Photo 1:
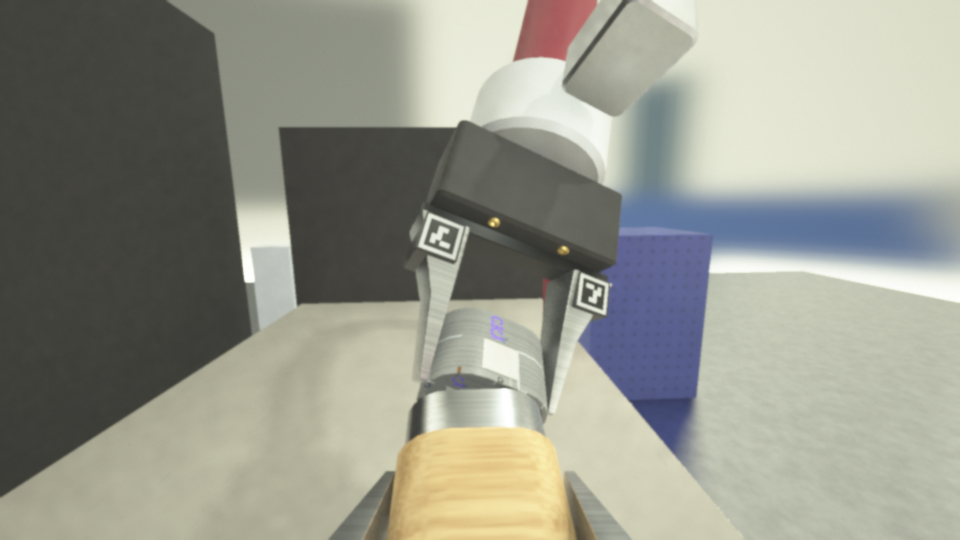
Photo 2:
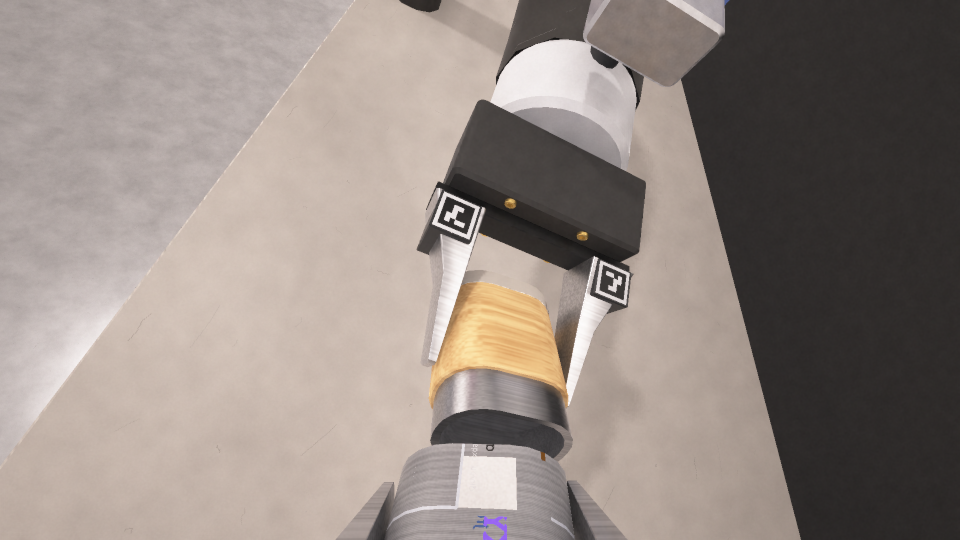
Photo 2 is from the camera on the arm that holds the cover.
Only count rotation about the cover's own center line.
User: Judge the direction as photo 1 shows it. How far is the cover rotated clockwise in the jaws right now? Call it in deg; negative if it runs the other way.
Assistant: 3

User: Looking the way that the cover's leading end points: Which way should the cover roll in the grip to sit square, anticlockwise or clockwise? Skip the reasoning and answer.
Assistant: Clockwise

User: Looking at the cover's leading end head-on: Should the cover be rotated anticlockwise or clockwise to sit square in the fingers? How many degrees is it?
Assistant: 3° anticlockwise

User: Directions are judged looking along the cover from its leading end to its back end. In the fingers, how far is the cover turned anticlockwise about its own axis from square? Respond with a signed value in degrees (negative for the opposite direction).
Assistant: -3
